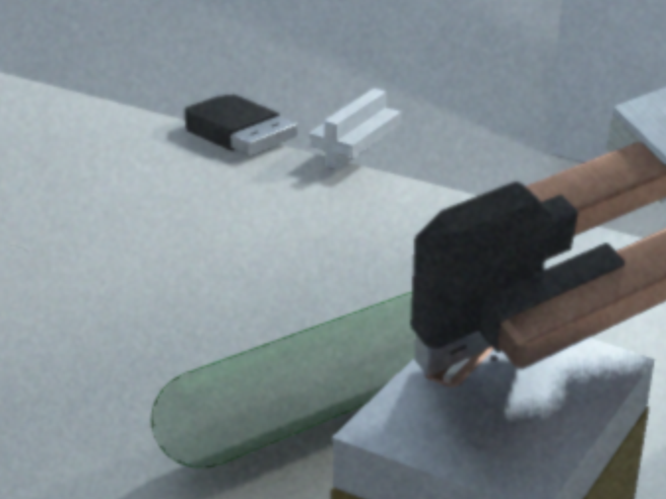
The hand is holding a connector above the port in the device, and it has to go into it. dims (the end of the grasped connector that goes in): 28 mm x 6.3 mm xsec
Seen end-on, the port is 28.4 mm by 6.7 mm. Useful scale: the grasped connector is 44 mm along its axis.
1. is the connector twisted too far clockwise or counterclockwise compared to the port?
clockwise

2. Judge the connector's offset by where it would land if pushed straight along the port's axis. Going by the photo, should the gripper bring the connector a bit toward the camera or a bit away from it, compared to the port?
A bit away from the camera, 2 mm.

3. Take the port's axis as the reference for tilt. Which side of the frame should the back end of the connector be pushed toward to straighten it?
Left

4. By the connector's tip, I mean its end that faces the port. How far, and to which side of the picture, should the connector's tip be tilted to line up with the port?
2° to the right

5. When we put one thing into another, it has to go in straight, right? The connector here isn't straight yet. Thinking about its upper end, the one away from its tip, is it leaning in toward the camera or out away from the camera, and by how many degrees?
In toward the camera, 16 degrees.

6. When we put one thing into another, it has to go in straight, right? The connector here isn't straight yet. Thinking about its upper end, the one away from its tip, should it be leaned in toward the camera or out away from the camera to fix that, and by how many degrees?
Out away from the camera, 16 degrees.

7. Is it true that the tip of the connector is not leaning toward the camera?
Yes
